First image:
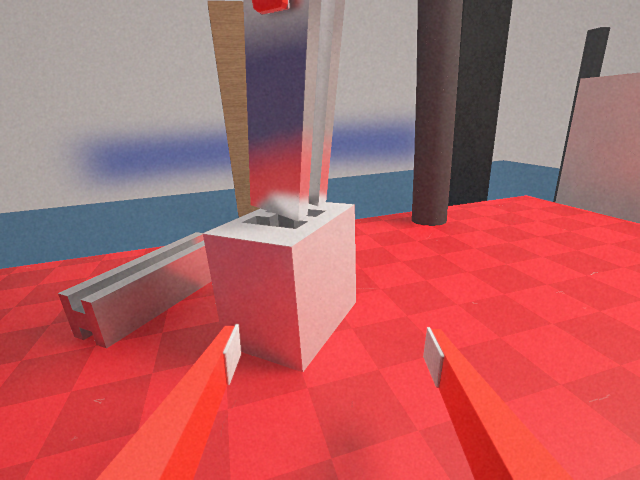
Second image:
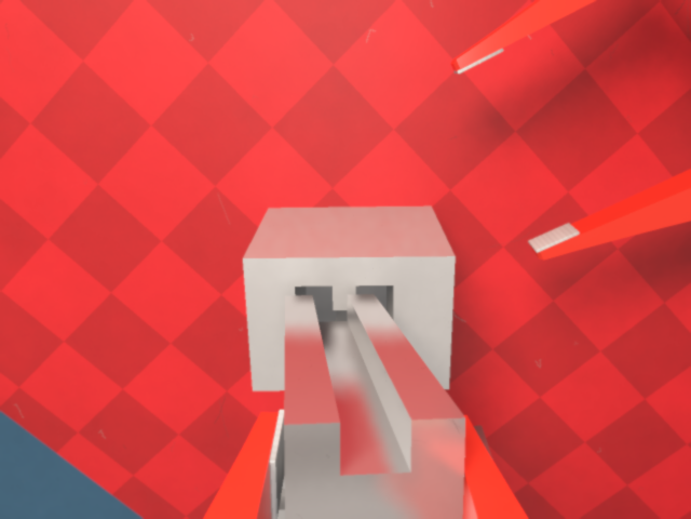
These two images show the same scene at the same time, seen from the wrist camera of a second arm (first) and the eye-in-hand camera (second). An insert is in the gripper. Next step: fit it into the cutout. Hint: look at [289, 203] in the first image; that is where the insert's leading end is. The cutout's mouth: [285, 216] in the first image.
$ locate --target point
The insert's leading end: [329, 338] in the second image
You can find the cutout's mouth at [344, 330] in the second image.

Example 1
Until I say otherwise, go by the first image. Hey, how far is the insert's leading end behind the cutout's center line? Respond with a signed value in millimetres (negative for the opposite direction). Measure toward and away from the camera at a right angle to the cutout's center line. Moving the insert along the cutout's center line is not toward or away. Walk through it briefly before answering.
The first image: tip at [289, 203], cutout at [285, 216]
The second image: tip at [329, 338], cutout at [344, 330]
Let g be the gap along the axis, d the offset away from the first image's camera, and s the offset to the right in the first image
s ≈ 3.6 mm
In the first image it looks 8.5 mm out along the axis: 0.96 g + 0.28 d = 8.5
In the second image it looks -6.0 mm across the axis (right is positive): -0.81 d - 0.59 s = -6.0
Solving: g = 7.5 mm, d = 4.8 mm
Answer: 4.8
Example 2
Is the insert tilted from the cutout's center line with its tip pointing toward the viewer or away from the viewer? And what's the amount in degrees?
Away, 12°
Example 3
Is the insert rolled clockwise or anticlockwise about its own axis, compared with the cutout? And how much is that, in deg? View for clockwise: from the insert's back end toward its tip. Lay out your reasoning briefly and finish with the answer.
Across its tip, its midline runs from [267, 195] to [313, 210]
Matched to the cutout, that would run from [266, 196] to [313, 210]
So it's rolled about 1° clockwise
Answer: Clockwise, 1°
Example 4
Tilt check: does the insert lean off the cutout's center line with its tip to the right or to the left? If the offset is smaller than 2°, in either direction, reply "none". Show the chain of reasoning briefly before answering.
Tip at [289, 203]
50 mm back along its center line: [292, 125]
If it were straight, that would be at [282, 123]
The difference has a component of 8.9 px to the right
At about 1.68 px/mm, that's 8.9 / 1.68 = 5.3 mm
Its back end leans asin(5.3 / 50) = 6° that way, so its tip points to the left
Answer: Left
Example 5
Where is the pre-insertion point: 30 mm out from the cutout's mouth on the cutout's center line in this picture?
[280, 170]
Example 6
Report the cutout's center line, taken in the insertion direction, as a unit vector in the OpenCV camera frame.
[0.05, 0.93, 0.36]
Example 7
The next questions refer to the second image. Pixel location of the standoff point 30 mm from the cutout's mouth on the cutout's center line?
[343, 366]
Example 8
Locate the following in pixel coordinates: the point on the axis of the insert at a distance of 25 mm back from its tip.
[334, 355]
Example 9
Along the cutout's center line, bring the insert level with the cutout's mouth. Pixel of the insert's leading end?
[330, 330]
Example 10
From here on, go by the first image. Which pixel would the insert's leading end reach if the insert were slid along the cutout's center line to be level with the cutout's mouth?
[290, 213]
